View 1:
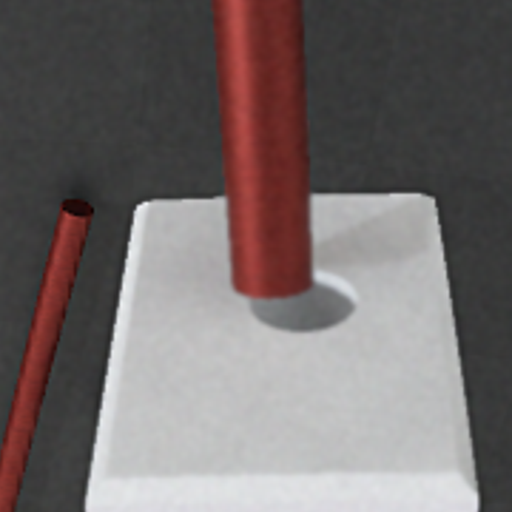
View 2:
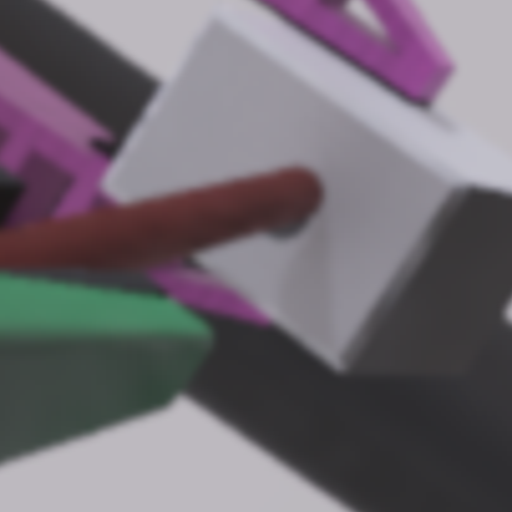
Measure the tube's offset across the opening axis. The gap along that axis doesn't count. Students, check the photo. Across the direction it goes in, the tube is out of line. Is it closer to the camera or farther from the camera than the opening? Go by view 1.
Farther
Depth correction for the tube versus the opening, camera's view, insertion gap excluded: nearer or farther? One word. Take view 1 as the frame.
nearer
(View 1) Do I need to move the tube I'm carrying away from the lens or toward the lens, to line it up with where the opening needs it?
I need to move it toward the lens.
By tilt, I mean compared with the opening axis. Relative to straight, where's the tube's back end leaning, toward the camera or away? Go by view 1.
It's leaning away from the camera.
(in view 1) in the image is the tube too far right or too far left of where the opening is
too far left
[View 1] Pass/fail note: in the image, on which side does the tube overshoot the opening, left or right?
Left
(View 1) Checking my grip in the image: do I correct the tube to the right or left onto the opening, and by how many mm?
Right, 1.7 mm
